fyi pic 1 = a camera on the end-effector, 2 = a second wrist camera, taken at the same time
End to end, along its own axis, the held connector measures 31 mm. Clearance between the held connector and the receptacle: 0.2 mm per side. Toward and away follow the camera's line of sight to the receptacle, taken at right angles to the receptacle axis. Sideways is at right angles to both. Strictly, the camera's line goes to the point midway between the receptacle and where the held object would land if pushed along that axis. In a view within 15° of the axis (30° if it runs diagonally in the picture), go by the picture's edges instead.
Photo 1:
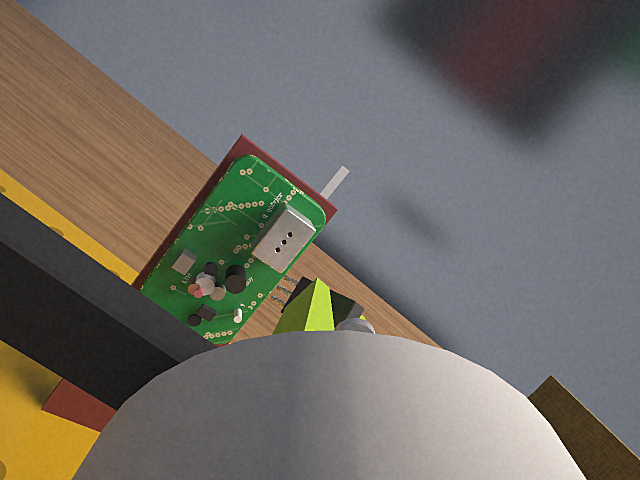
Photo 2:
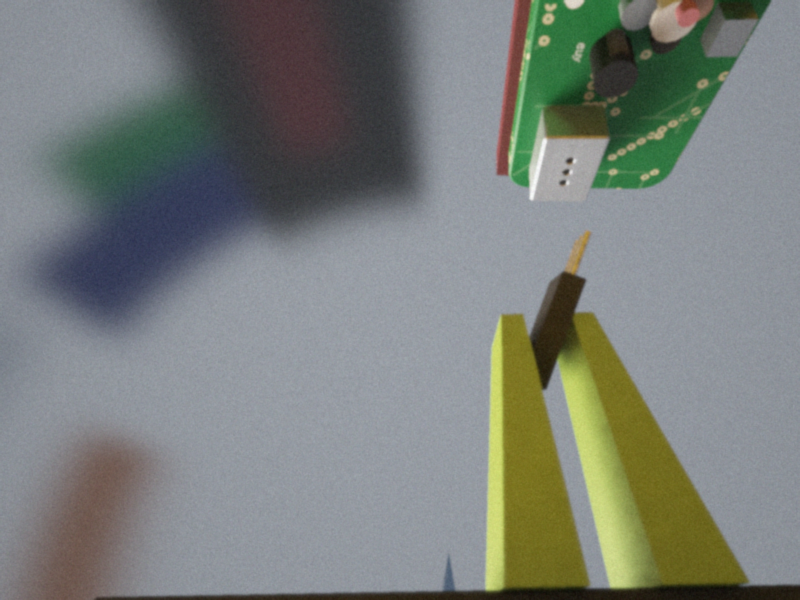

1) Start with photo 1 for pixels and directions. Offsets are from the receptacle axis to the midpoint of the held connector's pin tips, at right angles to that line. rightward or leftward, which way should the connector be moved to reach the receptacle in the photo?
rightward

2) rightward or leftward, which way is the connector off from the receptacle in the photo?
leftward

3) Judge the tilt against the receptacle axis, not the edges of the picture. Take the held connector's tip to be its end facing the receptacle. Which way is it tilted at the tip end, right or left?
left

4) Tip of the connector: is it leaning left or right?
Left.

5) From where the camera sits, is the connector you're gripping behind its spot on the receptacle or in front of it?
Behind

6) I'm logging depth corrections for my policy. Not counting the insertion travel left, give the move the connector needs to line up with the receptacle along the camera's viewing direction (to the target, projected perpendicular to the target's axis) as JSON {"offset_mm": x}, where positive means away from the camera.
{"offset_mm": -4.2}

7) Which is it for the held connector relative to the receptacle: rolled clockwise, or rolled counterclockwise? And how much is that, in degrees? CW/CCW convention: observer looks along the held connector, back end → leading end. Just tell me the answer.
Clockwise, 4 degrees

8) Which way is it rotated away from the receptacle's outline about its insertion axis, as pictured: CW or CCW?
CW
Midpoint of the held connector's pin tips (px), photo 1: (278, 287)
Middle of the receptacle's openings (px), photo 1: (283, 242)
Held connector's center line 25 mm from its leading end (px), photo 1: (332, 317)
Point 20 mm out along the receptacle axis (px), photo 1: (290, 265)
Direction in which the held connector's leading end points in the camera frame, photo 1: [-0.62, -0.21, 0.76]
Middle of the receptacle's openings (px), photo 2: (566, 172)
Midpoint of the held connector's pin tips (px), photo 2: (582, 236)
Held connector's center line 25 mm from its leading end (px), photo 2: (539, 356)
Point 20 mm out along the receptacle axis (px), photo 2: (573, 242)
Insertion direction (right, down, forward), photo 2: [0.10, -0.87, 0.47]
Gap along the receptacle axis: 23.5 mm
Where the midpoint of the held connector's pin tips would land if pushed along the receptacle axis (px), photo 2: (573, 151)
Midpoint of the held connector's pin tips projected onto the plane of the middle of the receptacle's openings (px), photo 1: (272, 256)

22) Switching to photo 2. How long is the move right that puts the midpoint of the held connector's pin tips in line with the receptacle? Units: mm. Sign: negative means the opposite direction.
-1.9

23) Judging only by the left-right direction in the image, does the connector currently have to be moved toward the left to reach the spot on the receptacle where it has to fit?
Yes
